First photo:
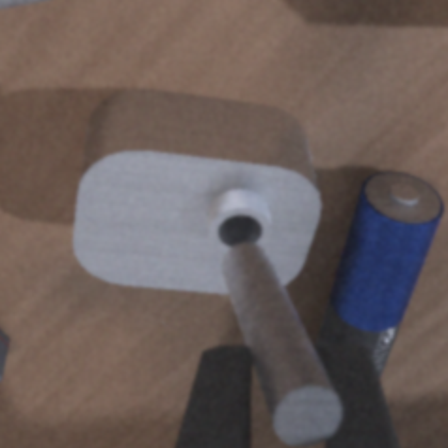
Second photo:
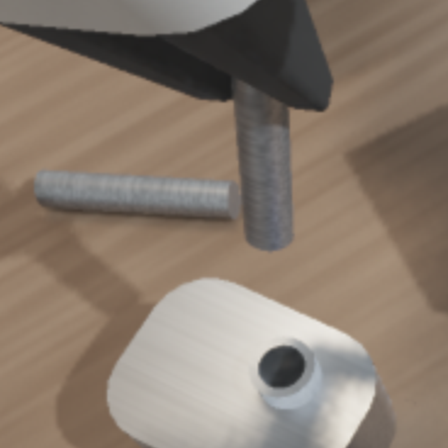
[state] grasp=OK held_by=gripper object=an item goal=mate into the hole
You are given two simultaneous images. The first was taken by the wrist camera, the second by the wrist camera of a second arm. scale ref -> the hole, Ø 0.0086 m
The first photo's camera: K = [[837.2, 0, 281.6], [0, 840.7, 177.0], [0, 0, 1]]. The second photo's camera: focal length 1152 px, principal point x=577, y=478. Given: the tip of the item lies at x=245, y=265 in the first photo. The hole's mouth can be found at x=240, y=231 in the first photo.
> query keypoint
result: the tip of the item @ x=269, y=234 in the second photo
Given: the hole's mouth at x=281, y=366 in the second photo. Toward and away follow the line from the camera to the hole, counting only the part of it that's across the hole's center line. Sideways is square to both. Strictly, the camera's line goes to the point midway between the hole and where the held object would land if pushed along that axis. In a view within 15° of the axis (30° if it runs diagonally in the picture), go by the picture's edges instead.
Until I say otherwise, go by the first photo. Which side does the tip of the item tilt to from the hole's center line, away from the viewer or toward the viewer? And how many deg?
Away, 19.7°
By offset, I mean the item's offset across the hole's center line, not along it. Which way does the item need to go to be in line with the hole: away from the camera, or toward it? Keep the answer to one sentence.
It needs to go away from the camera.
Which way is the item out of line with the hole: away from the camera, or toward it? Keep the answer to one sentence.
It is out of line toward the camera.
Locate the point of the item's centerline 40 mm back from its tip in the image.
x=305, y=410
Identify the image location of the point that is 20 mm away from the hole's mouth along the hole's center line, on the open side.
x=247, y=311
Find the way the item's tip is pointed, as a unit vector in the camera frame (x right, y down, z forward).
[-0.21, -0.31, 0.93]
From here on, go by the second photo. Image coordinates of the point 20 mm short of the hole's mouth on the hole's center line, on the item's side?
x=248, y=315
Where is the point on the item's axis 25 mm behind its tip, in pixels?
x=261, y=105
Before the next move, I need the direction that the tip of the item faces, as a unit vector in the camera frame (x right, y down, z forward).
[-0.16, 0.59, 0.79]
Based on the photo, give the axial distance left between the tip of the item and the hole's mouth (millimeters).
22.8 mm
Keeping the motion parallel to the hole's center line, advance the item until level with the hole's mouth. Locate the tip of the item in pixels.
x=304, y=300
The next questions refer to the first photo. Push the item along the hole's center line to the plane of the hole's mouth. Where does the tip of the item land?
x=237, y=175
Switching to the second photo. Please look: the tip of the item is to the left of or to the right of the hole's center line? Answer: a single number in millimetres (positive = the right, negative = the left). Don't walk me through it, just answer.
9.5
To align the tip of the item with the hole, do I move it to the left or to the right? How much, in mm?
Left, 9.5 mm
